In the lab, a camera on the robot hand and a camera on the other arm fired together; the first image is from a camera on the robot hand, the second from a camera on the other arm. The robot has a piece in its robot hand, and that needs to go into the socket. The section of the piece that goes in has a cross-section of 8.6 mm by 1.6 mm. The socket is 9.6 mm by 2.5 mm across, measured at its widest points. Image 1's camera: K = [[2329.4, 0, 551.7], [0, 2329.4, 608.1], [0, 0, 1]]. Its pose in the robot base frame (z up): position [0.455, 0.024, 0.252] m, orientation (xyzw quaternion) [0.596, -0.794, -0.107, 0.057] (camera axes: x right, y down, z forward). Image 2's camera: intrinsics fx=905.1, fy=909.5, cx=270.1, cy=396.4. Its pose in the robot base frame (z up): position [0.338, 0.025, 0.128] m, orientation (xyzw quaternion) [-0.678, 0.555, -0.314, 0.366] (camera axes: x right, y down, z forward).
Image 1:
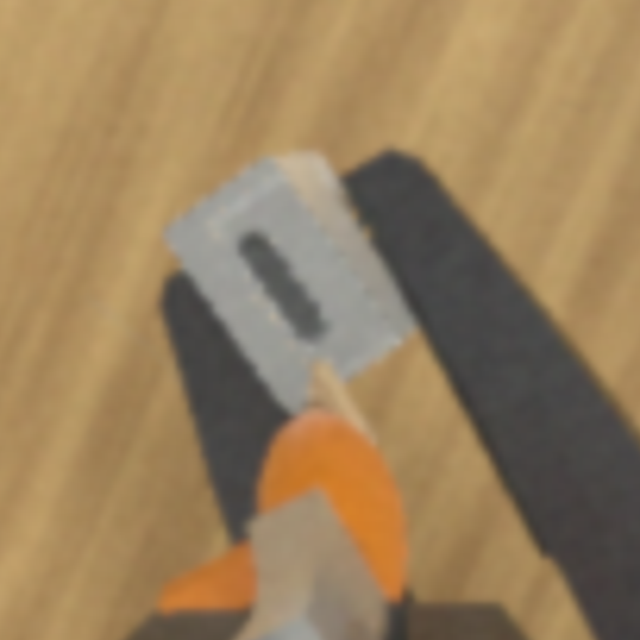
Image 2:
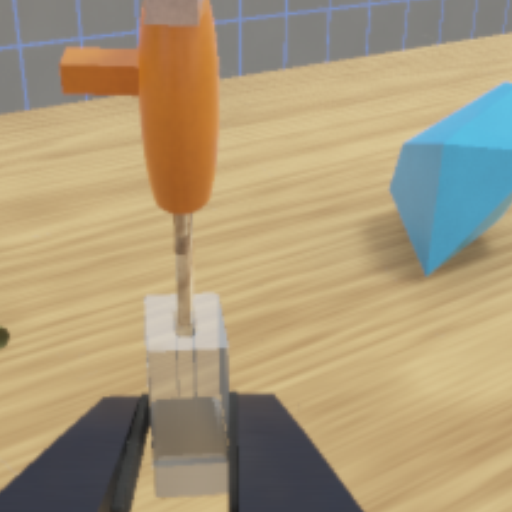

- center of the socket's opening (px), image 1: [280, 287]
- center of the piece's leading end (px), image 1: [345, 408]
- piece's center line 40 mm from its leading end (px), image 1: [326, 604]
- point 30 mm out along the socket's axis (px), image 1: [201, 319]
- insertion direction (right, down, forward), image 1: [0.06, -0.20, 0.98]
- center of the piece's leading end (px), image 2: [186, 306]
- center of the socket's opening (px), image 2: [184, 320]
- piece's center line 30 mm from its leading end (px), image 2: [178, 64]
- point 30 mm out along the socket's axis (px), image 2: [176, 92]
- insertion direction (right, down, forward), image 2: [-0.02, 0.87, 0.50]
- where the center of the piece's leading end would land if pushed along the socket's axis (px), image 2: [188, 355]
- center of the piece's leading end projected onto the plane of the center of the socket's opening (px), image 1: [357, 397]
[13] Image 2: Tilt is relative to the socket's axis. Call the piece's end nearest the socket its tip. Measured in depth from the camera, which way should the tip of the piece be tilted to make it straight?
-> Toward the camera
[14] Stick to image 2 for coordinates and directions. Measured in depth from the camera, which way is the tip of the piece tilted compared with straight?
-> Away from the camera
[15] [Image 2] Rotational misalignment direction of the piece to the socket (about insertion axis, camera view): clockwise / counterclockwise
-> clockwise
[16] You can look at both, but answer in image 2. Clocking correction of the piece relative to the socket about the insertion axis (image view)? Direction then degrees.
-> CCW 7.0 deg
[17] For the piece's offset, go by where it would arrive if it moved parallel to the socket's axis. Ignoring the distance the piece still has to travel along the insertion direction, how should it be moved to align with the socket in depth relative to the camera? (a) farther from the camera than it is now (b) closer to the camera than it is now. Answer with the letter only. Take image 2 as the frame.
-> a
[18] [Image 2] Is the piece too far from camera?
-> No
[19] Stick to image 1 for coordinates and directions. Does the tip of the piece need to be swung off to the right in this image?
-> Yes.
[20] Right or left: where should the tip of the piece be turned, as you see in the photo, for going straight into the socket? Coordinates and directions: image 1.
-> right
